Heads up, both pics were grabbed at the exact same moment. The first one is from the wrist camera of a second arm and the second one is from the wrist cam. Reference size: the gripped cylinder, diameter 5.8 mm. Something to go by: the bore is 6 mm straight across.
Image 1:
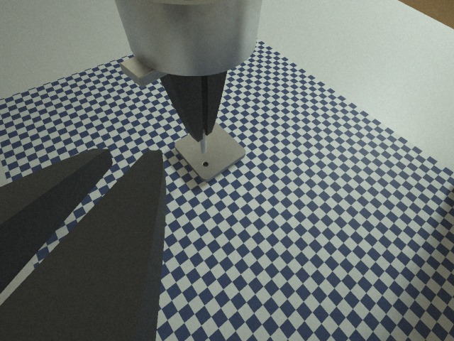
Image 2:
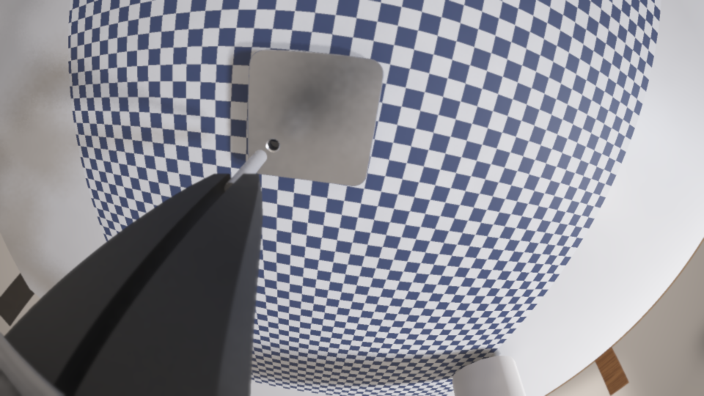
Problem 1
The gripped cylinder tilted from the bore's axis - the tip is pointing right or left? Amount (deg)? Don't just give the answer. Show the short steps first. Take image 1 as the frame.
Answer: Tip at (203, 151)
10 mm back along its center line: (203, 145)
If it were straight, that would be at (203, 145)
The difference has a component of 0.0 px left
At about 1.02 px/mm, that's 0.0 / 1.02 = 0.0 mm
Its rear end leans asin(0.0 / 10) = 0° that way
Answer: 0 deg

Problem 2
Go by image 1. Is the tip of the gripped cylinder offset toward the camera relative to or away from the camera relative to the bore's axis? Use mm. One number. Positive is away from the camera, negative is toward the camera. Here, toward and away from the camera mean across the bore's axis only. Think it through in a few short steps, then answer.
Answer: Image 1: tip at (203, 151), bore at (205, 163)
Image 2: tip at (260, 156), bore at (273, 145)
Let g be the gap along the axis, d the offset away from image 1's camera, and s the offset to the right in image 1
s ≈ -0.9 mm
In image 1 it looks 13.0 mm out along the axis: 0.55 g + 0.83 d = 13.0
In image 2 it looks 6.9 mm out along the axis: 0.44 g - 0.9 d - 0.07 s = 6.9
Solving: g = 20.2 mm, d = 2.3 mm
Answer: 2.3
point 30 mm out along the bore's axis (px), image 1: (204, 147)
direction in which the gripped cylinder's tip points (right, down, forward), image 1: [-0.04, 0.53, 0.85]
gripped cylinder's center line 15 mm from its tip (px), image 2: (247, 171)
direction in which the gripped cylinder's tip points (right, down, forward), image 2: [0.03, -0.50, 0.87]
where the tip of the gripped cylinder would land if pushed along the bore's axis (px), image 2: (273, 141)
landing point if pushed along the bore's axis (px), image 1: (204, 162)

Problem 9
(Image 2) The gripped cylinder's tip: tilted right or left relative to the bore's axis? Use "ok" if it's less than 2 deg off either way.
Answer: ok

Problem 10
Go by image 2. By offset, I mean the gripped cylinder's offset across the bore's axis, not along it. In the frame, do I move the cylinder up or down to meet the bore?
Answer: down

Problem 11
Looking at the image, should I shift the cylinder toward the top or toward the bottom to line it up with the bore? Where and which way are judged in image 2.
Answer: Shift it toward the bottom of the image.
